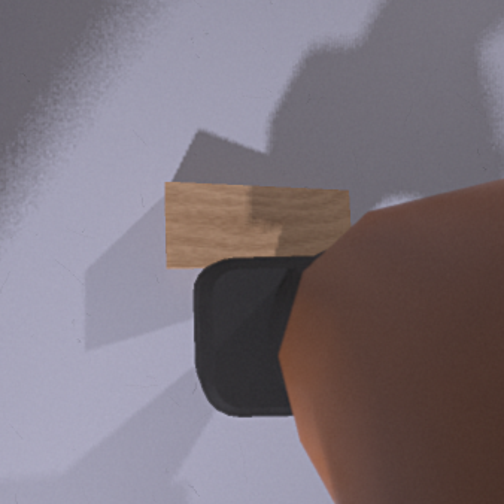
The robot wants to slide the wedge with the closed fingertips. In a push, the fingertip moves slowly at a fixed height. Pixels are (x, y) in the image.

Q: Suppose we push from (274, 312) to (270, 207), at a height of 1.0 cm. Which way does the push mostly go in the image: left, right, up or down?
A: up

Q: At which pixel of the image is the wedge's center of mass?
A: (234, 228)

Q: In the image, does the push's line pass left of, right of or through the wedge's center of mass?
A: Right of it

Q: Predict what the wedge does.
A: It slides, and turns counterclockwise by about 35° (seen from above).
